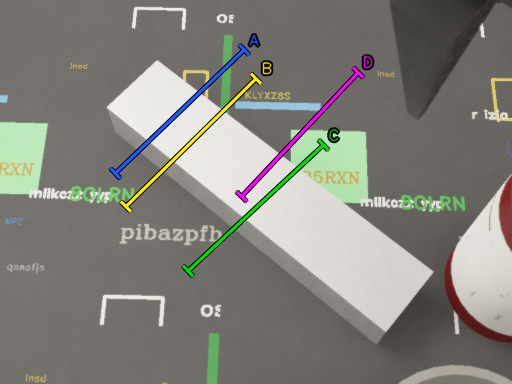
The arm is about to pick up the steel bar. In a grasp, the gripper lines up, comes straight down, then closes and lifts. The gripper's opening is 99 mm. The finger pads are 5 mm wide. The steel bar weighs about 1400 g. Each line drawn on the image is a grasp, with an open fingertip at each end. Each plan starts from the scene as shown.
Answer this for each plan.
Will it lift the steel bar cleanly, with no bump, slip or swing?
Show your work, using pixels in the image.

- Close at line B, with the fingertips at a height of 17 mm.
Open fingertips: (125, 206) and (256, 78)
Way in: clear.
The fingers overlap it by 11 mm from their tips.
Width at the pads: 37 mm
Once gripped, the pads press on it head-on.
Weight: about 1400 g
Center of mass: (262, 196), 47 mm horizontally from the middle of where it's gripped
That's more twist than the pads can resist.
Answer: No.

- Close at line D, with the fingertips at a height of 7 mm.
Open fingertips: (241, 196) and (358, 72)
Way in: a finger hits the steel bar at (238, 190).
Answer: No.

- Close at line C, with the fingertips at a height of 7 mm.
Open fingertips: (188, 270) and (323, 144)
Way in: clear.
The fingers overlap it by 21 mm from their tips.
Width at the pads: 37 mm
Once gripped, the pads press on it head-on.
Weight: about 1400 g
Center of mass: (262, 196), 1 mm horizontally from the middle of where it's gripped
The pads can hold that.
Answer: Yes.
